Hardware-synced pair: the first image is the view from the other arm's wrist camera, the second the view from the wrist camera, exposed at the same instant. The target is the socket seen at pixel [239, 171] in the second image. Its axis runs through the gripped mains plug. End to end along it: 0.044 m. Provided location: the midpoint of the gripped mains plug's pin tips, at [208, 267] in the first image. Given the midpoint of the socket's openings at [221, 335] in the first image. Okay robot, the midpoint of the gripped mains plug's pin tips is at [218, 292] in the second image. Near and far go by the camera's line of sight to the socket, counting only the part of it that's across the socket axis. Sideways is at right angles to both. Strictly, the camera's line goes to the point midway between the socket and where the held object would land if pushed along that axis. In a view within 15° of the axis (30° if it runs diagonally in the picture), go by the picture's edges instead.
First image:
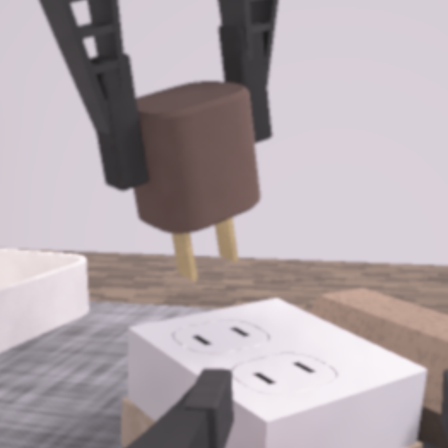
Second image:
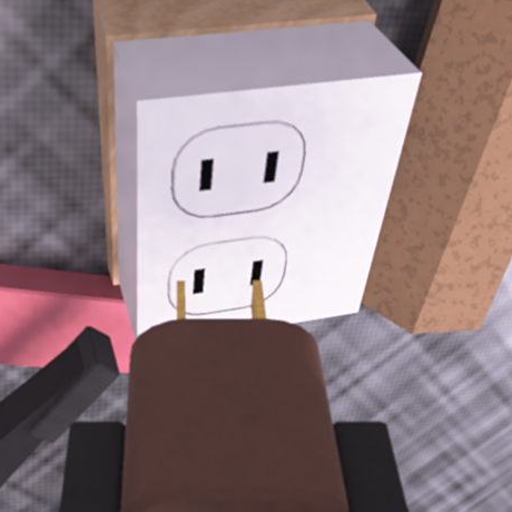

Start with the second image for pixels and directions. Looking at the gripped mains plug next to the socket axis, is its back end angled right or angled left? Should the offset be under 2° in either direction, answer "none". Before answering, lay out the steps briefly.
Tip at [218, 292]
30 mm back along its center line: [227, 447]
If it were straight, that would be at [279, 441]
The difference has a component of 48.8 px left
At about 7.17 px/mm, that's 48.8 / 7.17 = 6.8 mm
Its back end leans asin(6.8 / 30) = 13° that way, so its tip points right
Answer: Left

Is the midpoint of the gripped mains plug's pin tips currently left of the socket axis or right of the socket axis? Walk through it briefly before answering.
Tip at [218, 292], socket at [239, 171]
Gap along the axis ≈ 22.8 mm
Pushed straight in, it lands at [184, 209]
Its miss has a component of 65.5 px left
Scale that way ≈ 5.3 px/mm
Offset = 65.5 / 5.3 = 12.4 mm
Answer: Left

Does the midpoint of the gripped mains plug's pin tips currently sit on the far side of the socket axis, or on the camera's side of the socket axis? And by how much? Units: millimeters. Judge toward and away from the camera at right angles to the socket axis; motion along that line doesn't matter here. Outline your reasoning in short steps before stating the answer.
The second image: tip at [218, 292], socket at [239, 171]
The first image: tip at [208, 267], socket at [221, 335]
Let g be the gap along the axis, d the offset away from the second image's camera, and s the offset to the right in the second image
s ≈ -12.4 mm
In the second image it looks 16.4 mm out along the axis: 0.65 g + 0.76 d + 0.05 s = 16.4
In the first image it looks 16.6 mm out along the axis: 0.93 g - 0.19 d + 0.32 s = 16.6
Solving: g = 22.7 mm, d = 3.0 mm
Answer: 3.0 mm to the far side
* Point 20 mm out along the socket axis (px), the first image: [224, 265]
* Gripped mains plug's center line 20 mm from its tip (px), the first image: [197, 192]
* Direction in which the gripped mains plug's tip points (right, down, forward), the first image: [0.07, 0.89, 0.44]
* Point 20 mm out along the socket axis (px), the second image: [275, 239]
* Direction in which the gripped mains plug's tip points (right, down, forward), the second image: [0.00, -0.65, 0.76]
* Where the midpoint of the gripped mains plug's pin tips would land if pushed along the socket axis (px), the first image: [205, 352]

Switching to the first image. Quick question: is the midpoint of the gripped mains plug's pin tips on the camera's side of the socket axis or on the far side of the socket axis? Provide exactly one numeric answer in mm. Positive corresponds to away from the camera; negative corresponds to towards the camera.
-12.1

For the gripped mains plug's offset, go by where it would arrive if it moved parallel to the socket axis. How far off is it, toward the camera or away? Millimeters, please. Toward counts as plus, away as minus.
+12.1 mm
